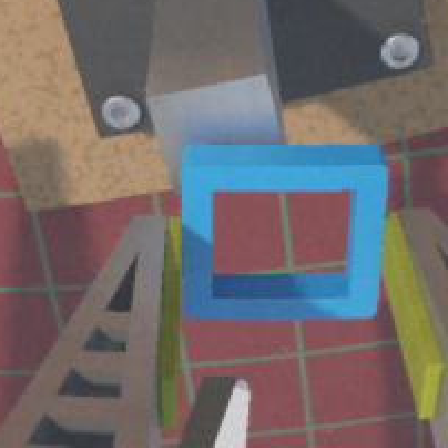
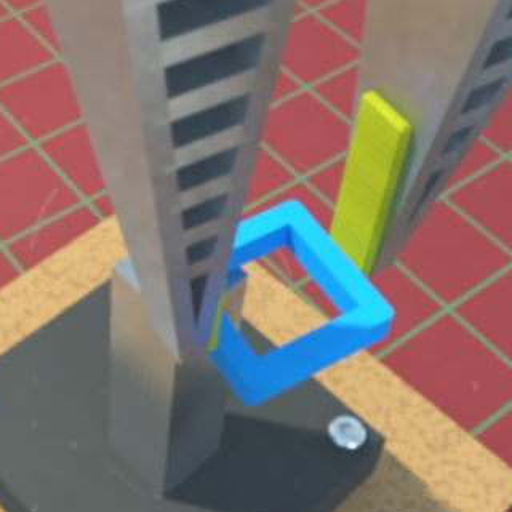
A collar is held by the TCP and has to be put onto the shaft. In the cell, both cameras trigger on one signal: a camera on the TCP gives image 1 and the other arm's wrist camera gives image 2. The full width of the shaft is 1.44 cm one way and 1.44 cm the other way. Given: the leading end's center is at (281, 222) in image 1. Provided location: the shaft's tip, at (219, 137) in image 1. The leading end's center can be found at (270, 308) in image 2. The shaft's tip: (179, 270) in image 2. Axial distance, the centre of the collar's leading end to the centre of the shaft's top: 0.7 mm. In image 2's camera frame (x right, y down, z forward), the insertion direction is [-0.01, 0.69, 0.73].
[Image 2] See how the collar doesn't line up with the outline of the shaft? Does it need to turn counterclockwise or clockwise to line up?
counterclockwise
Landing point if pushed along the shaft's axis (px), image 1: (281, 219)
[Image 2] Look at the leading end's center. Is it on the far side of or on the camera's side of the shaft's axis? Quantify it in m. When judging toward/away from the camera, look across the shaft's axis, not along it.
0.005 m to the camera's side
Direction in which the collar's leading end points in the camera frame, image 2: [0.02, 0.67, 0.75]
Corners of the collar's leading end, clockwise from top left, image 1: (183, 142), (383, 141), (372, 292), (185, 293)
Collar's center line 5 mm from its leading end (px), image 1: (282, 245)
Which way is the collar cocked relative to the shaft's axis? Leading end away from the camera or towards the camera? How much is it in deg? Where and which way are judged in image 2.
2 deg away
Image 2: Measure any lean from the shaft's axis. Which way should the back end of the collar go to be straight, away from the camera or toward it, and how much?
Away from the camera, 2 degrees.
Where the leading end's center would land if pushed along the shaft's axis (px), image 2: (270, 311)
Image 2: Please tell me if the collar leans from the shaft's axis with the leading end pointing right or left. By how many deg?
1 deg right
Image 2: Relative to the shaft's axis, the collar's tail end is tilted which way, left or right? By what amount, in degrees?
1 deg left
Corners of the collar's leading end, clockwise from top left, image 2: (157, 282), (291, 220), (389, 335), (247, 410)
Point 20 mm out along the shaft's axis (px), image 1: (222, 230)
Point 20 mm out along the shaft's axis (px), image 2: (188, 178)
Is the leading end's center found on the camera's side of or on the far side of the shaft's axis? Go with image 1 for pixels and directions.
Far side
